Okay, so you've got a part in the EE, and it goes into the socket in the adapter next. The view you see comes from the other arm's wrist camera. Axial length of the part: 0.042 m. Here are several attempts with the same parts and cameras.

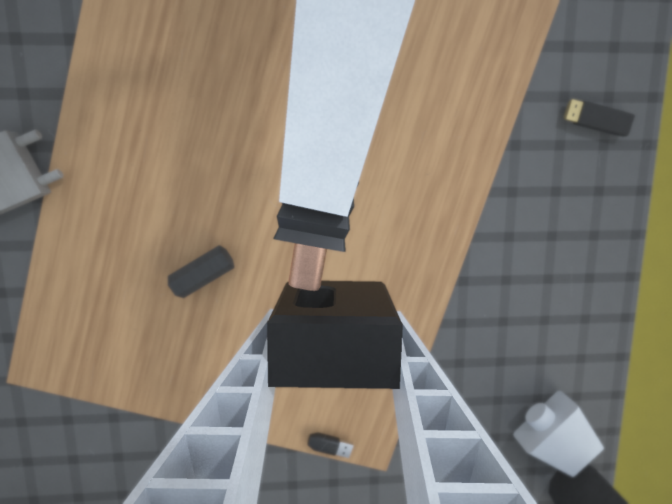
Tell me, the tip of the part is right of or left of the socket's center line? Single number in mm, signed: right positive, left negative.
-3.2
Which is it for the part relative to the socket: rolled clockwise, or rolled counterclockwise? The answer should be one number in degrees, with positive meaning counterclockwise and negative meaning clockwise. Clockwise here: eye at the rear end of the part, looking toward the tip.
0
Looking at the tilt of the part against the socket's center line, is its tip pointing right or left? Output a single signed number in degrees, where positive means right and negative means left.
-9
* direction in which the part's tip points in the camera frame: [-0.18, 0.96, 0.20]
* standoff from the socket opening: 9.2 mm

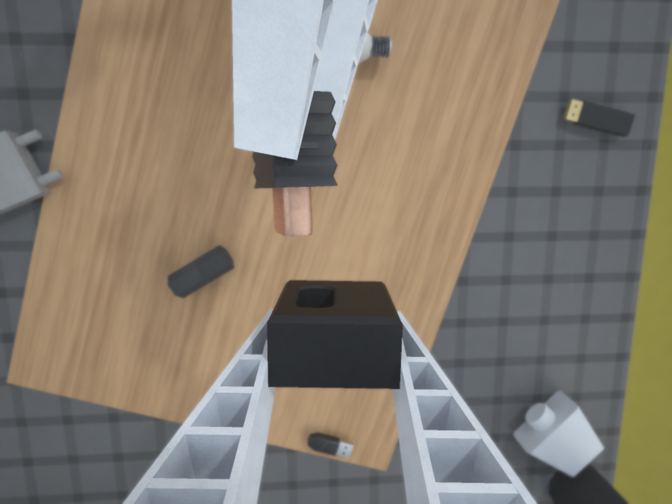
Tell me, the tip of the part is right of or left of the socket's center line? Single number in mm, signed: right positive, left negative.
-7.8
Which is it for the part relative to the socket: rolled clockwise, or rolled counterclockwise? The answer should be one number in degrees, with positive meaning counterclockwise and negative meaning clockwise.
18
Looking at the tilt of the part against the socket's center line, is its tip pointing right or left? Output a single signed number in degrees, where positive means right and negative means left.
2
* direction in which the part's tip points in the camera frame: [0.03, 0.99, 0.15]
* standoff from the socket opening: 21.8 mm

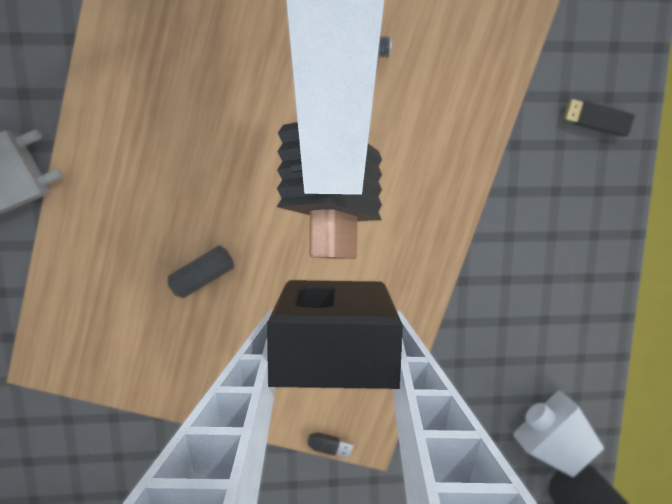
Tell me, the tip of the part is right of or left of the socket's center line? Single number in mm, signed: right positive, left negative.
6.3
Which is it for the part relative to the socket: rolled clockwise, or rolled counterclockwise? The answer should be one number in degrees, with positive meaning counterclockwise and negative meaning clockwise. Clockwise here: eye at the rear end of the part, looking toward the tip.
-27
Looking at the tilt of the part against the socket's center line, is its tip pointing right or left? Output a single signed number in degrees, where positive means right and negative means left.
0
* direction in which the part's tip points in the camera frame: [-0.01, 1.00, -0.05]
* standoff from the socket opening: 13.1 mm
